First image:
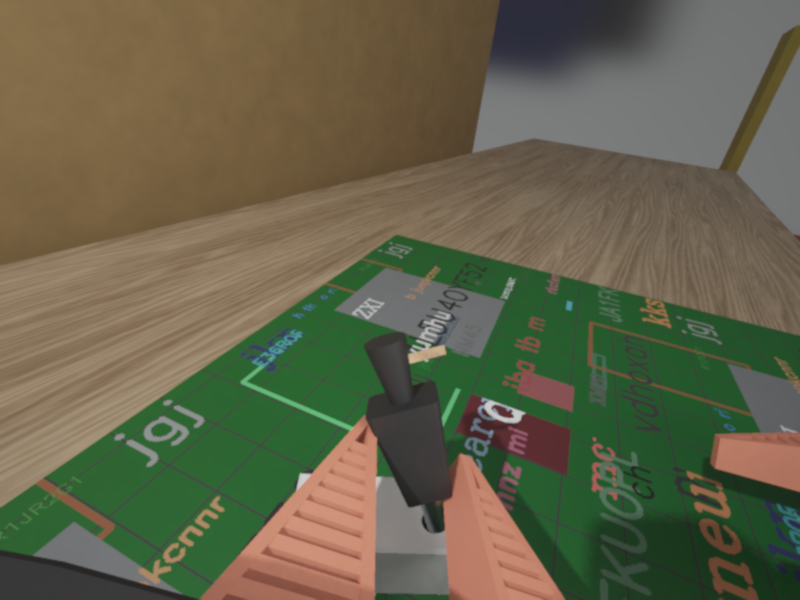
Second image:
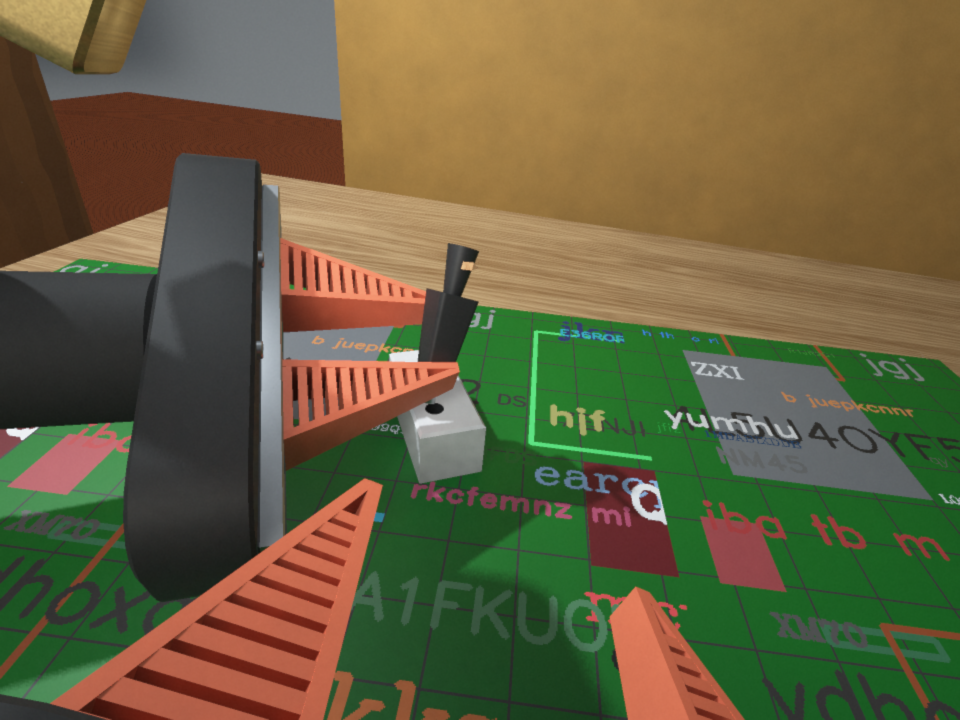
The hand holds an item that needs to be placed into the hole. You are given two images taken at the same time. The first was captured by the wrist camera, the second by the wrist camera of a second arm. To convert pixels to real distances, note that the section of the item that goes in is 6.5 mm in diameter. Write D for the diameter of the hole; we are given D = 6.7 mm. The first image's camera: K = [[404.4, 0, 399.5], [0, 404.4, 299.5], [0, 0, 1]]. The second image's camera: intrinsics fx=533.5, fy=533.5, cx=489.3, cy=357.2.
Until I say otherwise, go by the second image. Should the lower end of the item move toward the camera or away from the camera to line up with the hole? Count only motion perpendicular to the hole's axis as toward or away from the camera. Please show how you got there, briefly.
The second image: tip at [425, 401], hole at [434, 408]
The first image: tip at [438, 524], hole at [433, 521]
Let g be the gap along the axis, d the offset away from the second image's camera, and s the offset to the right in the second image
s ≈ -3.1 mm
In the second image it looks 2.4 mm out along the axis: 0.79 g + 0.62 d + 0.01 s = 2.4
In the first image it looks 1.6 mm across the axis (right is positive): -1.0 d - 0.05 s = 1.6
Solving: g = 4.2 mm, d = -1.4 mm
=> away
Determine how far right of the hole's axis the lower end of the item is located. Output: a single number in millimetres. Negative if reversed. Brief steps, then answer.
Tip at [425, 401], hole at [434, 408]
Gap along the axis ≈ 4.2 mm
Pushed straight in, it lands at [425, 410]
Its miss has a component of 8.8 px left
Scale that way ≈ 2.84 px/mm
Offset = 8.8 / 2.84 = 3.1 mm
=> -3.1
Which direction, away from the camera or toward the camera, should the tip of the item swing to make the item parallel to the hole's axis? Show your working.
If it were straight, the item would be seen about 53° from end-on
It's seen about 78° from end-on
Its top leans 78 - 53 = 25° away from the camera, so its tip points toward the camera
=> away
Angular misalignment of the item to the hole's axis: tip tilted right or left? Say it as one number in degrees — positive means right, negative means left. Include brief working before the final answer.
Tip at [425, 401]
50 mm back along its center line: [460, 260]
If it were straight, that would be at [429, 267]
The difference has a component of 32.5 px right
At about 3.15 px/mm, that's 32.5 / 3.15 = 10.3 mm
Its top leans asin(10.3 / 50) = 12° that way, so its tip points left
=> -12
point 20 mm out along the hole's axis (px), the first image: [443, 475]
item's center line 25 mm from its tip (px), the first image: [415, 444]
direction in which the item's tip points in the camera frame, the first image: [0.26, 0.95, 0.19]
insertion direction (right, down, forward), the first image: [-0.10, 0.87, 0.49]
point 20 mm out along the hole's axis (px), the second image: [436, 361]
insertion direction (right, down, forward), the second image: [-0.08, 0.84, 0.53]
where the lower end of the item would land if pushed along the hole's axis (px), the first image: [436, 533]
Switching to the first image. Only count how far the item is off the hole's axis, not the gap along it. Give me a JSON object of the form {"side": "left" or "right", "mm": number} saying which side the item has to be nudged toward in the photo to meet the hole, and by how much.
{"side": "left", "mm": 1.6}
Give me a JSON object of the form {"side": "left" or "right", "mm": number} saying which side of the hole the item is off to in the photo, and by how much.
{"side": "right", "mm": 1.6}
